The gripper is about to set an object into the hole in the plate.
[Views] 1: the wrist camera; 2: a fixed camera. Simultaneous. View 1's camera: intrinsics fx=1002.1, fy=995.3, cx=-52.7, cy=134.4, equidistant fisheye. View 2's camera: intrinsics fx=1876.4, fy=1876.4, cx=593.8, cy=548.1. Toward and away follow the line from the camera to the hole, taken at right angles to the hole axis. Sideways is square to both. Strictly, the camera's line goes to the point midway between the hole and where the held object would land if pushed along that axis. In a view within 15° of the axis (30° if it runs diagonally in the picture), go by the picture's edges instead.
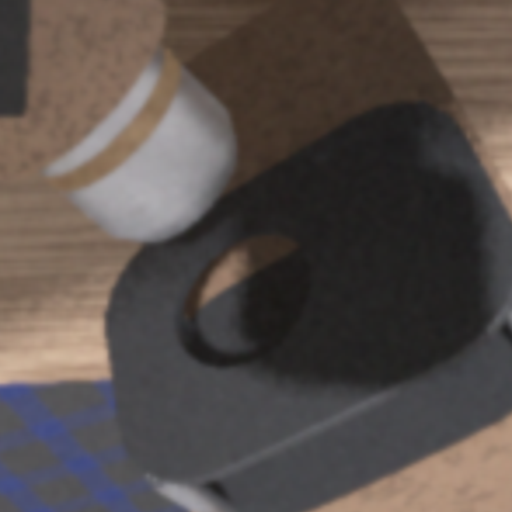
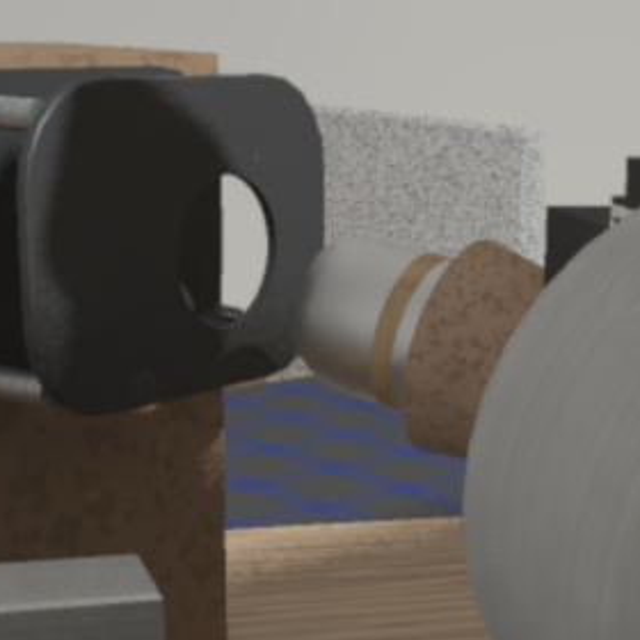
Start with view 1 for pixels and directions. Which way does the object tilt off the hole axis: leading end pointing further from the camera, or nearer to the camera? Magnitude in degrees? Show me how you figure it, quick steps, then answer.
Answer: If it were straight, the object would be seen about 48° from end-on
It's seen about 61° from end-on
Its tail end leans 61 - 48 = 13° further from the camera, so its leading end points nearer to the camera
Answer: 13 degrees nearer
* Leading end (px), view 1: (181, 185)
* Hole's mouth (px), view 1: (240, 296)
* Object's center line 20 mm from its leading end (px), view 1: (94, 103)
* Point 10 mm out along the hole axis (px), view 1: (211, 269)
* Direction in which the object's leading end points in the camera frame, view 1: [0.73, 0.62, 0.29]
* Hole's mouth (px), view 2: (228, 252)
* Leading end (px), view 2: (329, 301)
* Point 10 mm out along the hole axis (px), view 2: (274, 258)
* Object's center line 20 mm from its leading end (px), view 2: (434, 338)
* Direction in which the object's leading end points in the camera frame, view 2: [-0.89, -0.34, 0.30]
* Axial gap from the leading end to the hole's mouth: 25.0 mm
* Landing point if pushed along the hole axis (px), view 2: (211, 284)
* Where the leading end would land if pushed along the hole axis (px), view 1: (257, 261)
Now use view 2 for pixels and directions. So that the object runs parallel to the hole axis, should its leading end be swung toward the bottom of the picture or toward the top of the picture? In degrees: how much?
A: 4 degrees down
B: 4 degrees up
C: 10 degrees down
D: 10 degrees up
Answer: C
